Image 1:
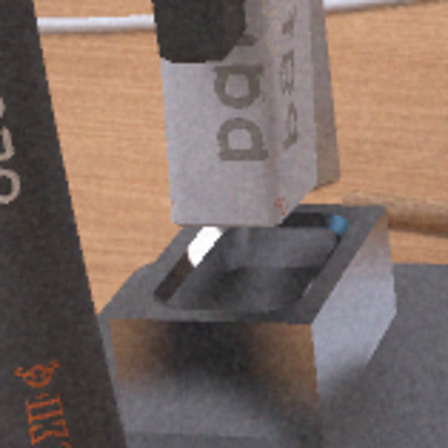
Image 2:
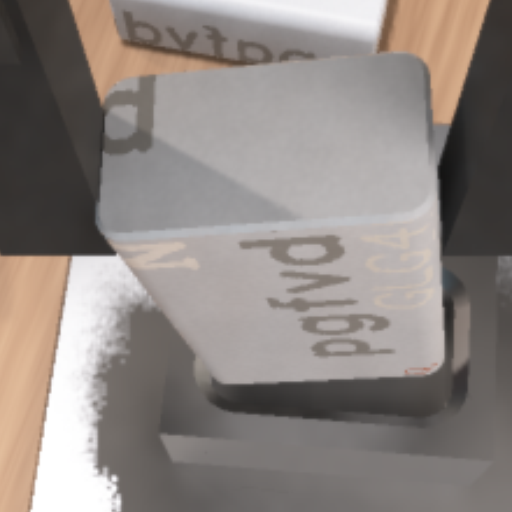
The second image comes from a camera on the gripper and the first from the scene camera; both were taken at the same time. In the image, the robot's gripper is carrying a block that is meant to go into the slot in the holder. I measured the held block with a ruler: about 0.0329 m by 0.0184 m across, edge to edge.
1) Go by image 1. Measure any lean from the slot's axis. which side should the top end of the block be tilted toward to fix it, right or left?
left

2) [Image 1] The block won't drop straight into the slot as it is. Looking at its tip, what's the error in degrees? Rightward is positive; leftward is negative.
-4°

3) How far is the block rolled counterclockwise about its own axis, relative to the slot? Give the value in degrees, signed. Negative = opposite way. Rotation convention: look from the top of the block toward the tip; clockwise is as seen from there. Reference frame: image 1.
5

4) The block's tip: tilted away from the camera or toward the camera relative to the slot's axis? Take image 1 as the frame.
toward

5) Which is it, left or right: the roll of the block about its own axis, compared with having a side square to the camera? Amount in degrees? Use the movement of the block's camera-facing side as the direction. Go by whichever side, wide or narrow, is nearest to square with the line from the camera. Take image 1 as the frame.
left, 14°

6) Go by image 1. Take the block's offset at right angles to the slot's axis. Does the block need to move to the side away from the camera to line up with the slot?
No
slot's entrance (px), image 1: x=253, y=259
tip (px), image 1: x=247, y=204
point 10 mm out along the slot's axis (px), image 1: x=246, y=203
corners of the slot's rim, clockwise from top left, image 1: x=224, y=215, x=344, y=218, x=285, y=307, x=156, y=303
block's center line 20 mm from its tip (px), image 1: x=240, y=83
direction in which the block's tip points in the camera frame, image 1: [0.03, 0.94, 0.34]
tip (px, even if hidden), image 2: x=324, y=318
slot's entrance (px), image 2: x=333, y=335
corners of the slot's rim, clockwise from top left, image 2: x=219, y=258, x=457, y=277, x=453, y=417, x=204, y=396
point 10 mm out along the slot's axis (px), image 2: x=337, y=313
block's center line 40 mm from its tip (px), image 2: x=277, y=188
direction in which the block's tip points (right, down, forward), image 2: [0.16, 0.33, 0.93]
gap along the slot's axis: 9.1 mm
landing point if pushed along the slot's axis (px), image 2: x=322, y=338
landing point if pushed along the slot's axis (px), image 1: x=253, y=255
